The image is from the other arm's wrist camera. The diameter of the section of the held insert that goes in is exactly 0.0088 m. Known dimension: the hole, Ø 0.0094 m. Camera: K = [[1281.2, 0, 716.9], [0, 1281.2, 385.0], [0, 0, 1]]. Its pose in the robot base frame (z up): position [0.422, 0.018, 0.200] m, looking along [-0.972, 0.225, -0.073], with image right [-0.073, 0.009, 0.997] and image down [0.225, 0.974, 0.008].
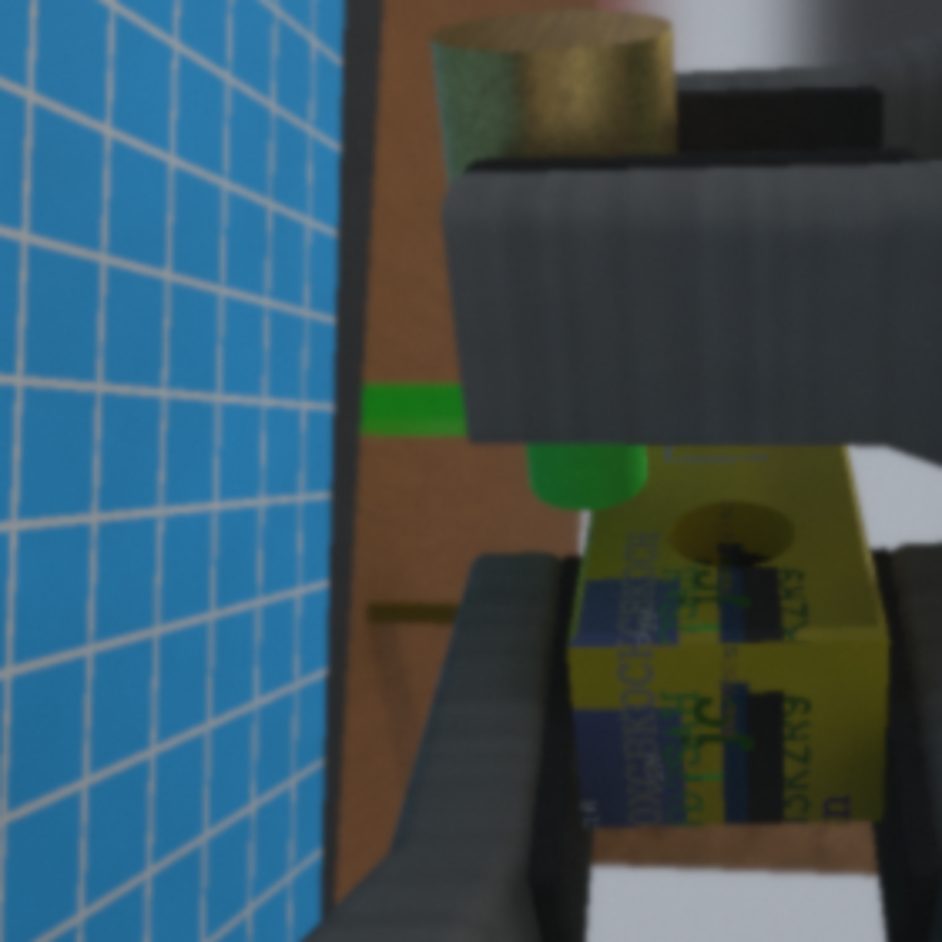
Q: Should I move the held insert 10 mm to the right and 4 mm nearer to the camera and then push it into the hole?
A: Yes. It's already straight, so go ahead.

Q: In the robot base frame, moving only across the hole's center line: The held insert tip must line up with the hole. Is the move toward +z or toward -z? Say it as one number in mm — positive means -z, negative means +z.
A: -11

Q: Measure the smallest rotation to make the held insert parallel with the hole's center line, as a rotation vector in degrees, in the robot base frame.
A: [0, 0, 0]

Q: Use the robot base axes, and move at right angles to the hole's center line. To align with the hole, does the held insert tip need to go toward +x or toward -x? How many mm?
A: +x, 2 mm

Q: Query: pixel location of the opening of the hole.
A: (731, 533)

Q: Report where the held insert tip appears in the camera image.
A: (589, 482)

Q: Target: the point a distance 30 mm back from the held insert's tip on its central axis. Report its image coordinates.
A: (556, 77)

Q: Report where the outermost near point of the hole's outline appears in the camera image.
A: (736, 568)

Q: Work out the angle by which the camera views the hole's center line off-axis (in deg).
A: 59°

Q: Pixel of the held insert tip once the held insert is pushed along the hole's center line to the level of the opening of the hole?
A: (591, 516)

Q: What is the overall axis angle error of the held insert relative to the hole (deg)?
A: 0°
